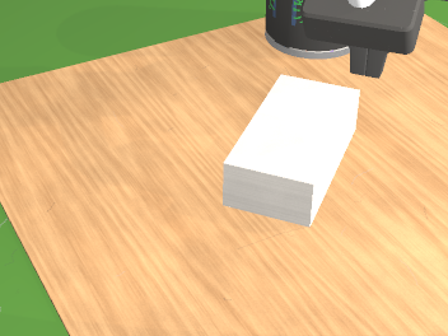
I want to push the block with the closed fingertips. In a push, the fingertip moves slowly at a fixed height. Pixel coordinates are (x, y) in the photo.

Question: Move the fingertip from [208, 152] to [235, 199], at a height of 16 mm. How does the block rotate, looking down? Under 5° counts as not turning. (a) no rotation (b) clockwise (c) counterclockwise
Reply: c
